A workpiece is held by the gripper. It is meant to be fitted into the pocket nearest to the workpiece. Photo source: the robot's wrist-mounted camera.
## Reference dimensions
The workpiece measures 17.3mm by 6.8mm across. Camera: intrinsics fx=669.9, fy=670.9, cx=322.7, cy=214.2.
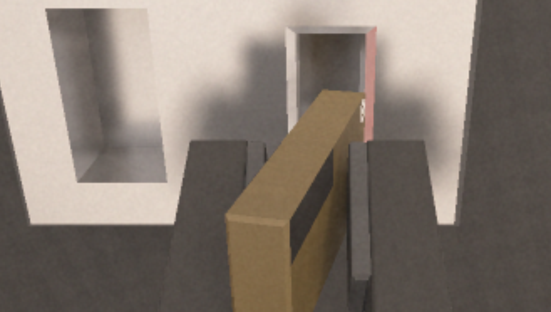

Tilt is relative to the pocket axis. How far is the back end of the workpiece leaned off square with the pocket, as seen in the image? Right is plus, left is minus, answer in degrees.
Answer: -13°
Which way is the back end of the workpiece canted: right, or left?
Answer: It's canted left.
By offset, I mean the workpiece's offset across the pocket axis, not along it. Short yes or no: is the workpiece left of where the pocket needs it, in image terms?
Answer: No
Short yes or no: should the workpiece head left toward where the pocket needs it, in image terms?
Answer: Yes
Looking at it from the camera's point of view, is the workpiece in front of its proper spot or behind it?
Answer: behind
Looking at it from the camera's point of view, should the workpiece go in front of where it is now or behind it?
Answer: front
